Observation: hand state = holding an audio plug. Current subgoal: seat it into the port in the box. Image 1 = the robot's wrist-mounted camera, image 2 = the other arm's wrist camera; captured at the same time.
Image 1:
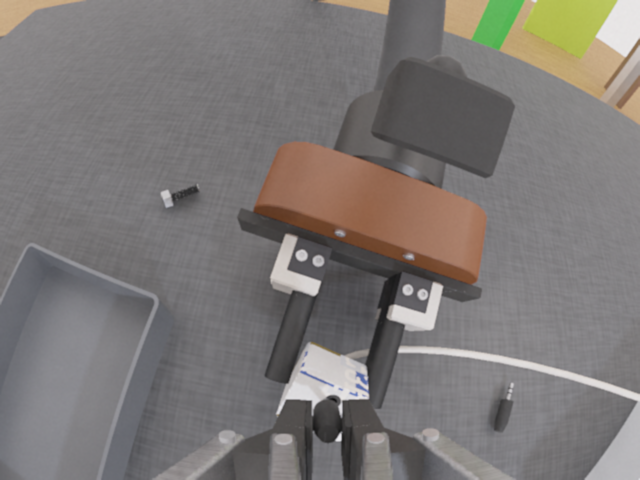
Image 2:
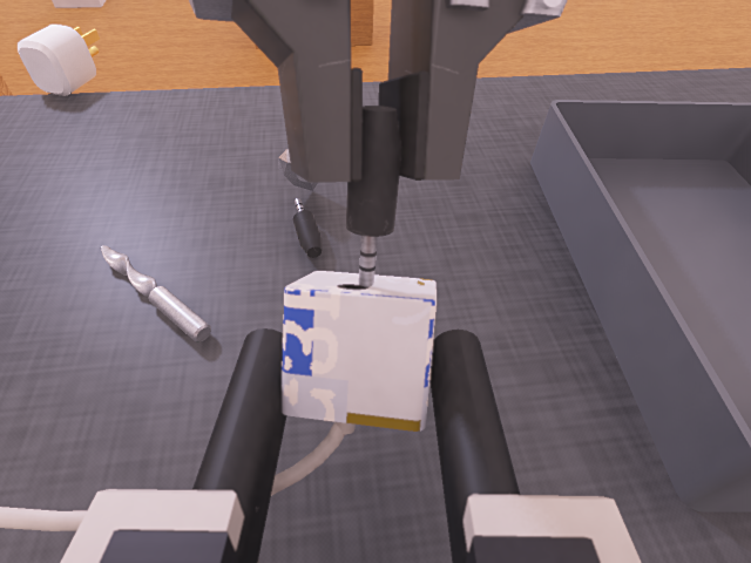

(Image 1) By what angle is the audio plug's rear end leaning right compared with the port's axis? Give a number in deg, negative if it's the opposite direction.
4
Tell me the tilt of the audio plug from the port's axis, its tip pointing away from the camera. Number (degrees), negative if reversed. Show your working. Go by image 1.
If it were straight, the audio plug would be seen about 36° from end-on
It's seen about 17° from end-on
Its rear end leans 36 - 17 = 19° toward the camera, so its tip points away from the camera
Answer: 19
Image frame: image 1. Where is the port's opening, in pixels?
[332, 401]
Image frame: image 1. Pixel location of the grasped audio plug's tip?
[325, 401]
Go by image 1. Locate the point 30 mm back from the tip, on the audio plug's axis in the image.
[327, 426]
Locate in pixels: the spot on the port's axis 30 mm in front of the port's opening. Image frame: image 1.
[328, 448]
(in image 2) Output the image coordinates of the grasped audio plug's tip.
[366, 284]
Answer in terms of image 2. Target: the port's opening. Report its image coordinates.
[352, 287]
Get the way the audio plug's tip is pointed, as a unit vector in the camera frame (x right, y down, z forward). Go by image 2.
[-0.06, 0.87, 0.49]
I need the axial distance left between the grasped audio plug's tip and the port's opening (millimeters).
0.5 mm
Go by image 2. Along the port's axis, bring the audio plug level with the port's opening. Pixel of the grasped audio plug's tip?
[365, 287]
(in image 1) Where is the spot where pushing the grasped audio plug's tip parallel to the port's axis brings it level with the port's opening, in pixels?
[325, 400]
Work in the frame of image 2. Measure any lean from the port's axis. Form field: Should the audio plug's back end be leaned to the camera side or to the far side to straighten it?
The back end should be leaned 19° to the far side.
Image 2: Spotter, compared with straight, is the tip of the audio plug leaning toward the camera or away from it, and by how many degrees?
Away from the camera, 19°
